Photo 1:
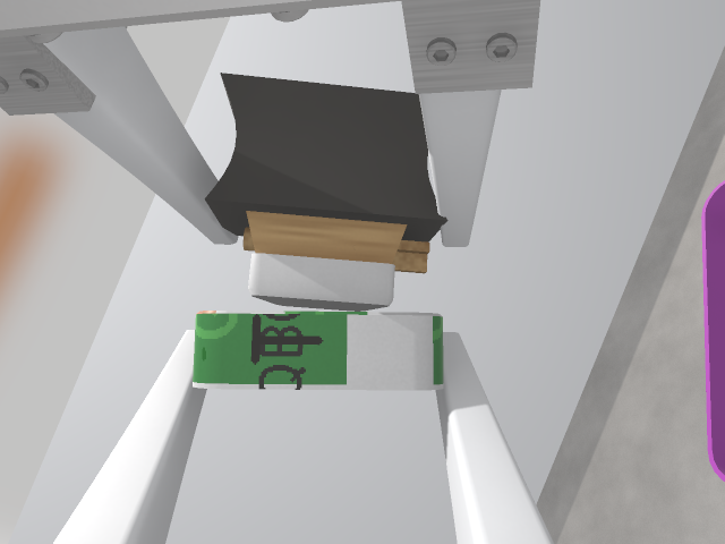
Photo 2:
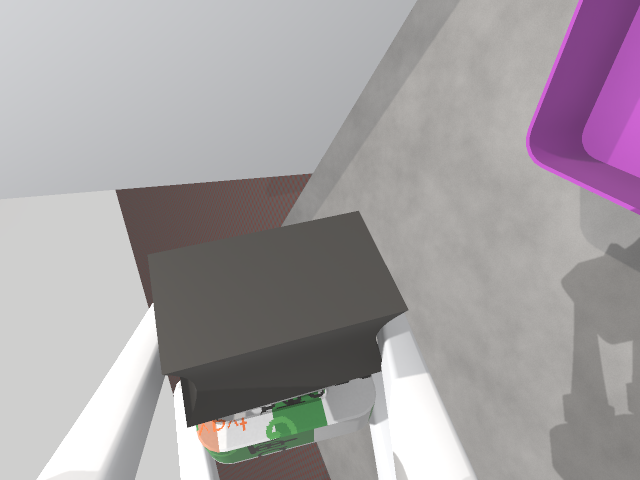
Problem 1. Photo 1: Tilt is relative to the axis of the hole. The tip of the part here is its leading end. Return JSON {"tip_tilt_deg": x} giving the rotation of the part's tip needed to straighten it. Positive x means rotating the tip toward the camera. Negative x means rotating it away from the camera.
{"tip_tilt_deg": -3}

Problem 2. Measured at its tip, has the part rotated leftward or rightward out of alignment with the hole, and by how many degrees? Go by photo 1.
Leftward, 3°

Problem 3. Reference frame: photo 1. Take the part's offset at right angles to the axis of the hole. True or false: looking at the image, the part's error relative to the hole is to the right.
True
